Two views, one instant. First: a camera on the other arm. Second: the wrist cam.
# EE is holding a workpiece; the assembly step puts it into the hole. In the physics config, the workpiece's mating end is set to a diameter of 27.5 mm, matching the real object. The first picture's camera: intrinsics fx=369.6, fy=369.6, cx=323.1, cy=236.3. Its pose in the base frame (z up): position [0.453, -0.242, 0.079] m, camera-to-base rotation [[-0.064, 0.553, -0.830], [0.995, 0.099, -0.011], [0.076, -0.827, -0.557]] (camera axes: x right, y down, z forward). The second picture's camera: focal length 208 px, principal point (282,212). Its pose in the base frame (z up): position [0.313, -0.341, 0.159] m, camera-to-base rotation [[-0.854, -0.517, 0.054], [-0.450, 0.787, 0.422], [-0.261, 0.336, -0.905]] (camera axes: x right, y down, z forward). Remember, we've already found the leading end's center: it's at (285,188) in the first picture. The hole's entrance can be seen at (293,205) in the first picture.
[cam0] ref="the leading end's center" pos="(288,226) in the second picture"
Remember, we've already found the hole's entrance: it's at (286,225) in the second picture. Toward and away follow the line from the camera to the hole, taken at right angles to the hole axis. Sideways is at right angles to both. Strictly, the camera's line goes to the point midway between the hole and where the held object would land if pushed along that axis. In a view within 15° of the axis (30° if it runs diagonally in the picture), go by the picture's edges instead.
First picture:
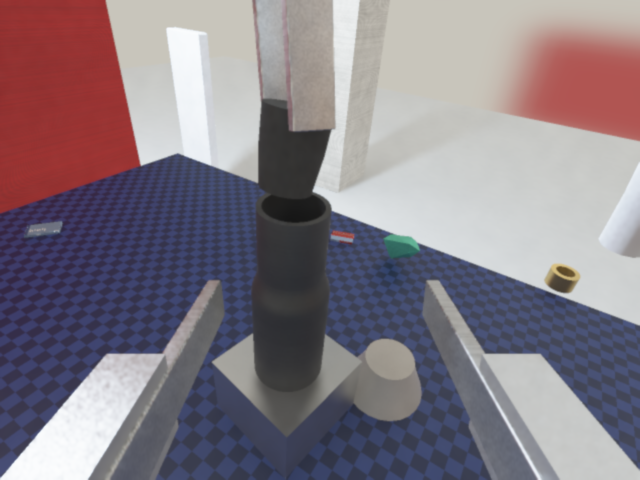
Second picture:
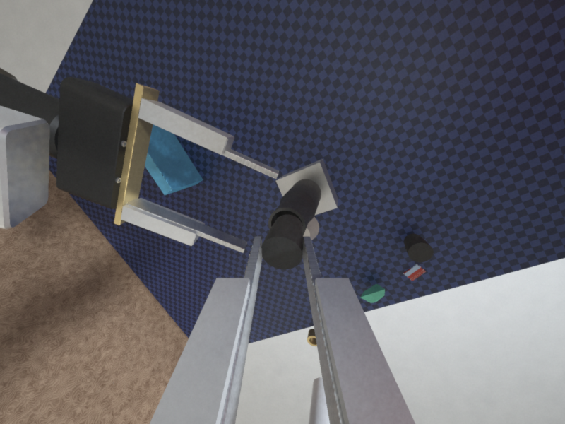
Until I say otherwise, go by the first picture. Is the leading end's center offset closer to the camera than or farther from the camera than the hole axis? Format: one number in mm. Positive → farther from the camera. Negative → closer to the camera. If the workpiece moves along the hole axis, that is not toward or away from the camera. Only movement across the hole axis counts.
2.2
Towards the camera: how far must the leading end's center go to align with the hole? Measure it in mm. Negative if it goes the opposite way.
2.2
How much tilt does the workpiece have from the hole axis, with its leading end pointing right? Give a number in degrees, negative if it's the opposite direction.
-8
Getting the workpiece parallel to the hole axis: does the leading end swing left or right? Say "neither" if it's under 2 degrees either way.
Right
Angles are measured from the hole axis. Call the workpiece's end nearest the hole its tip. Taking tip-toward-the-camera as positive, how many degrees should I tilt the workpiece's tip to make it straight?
-8 degrees
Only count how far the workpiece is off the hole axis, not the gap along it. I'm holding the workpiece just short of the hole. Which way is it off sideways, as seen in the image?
Left.
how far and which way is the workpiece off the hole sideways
3.9 mm left
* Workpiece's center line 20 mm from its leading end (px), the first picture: (293,142)
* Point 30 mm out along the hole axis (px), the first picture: (296,138)
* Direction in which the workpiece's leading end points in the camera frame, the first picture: [-0.20, 0.89, 0.42]
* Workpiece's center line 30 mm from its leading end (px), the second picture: (282,250)
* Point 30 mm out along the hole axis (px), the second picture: (276,242)
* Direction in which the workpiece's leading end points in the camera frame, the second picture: [0.17, -0.50, 0.85]
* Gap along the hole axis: 6.9 mm
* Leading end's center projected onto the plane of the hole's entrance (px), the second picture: (290,223)
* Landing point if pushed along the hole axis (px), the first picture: (285,202)
